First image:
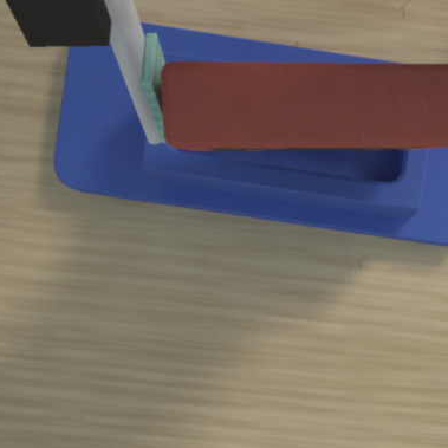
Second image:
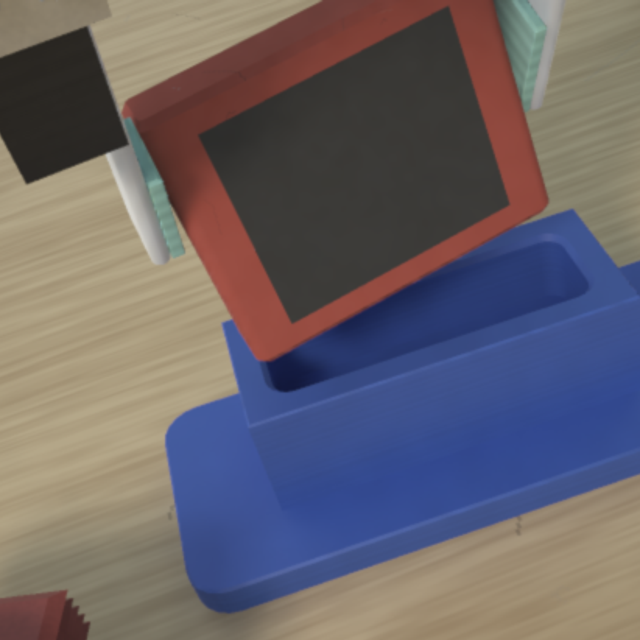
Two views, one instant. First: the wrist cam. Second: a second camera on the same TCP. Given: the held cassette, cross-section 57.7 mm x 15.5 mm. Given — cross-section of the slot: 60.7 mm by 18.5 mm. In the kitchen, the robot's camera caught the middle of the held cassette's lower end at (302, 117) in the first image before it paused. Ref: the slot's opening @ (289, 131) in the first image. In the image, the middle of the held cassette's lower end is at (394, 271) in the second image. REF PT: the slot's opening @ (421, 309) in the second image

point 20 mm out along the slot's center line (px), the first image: (285, 112)
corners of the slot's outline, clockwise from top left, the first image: (177, 77), (410, 113), (400, 184), (167, 148)
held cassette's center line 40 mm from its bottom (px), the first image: (316, 106)
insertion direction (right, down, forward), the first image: [-0.03, -0.03, 1.00]
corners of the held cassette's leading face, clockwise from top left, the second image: (247, 331), (511, 187), (546, 209), (267, 363)
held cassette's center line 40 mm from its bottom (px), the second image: (308, 57)
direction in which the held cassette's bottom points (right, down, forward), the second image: [0.34, 0.73, 0.59]
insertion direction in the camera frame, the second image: [0.18, 0.68, 0.71]
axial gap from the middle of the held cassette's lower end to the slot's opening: 11 mm
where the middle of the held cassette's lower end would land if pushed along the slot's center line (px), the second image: (405, 319)
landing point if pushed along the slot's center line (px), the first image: (303, 127)
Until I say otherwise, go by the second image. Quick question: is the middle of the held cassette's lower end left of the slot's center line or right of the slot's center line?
left
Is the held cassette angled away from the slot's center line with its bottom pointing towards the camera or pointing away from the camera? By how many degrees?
towards, 8°
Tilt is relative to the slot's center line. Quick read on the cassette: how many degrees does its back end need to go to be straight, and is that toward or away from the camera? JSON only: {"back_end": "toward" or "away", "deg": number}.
{"back_end": "toward", "deg": 8}
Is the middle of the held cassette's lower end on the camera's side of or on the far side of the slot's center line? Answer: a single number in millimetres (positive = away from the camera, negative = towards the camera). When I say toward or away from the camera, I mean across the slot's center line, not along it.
-2
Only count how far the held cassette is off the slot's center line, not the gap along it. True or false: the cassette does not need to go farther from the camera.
False
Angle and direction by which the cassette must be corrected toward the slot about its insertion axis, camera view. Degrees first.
9° clockwise
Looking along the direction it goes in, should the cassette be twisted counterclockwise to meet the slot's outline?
No.
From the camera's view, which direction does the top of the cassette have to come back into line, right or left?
Right
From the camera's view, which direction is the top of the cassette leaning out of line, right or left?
Left
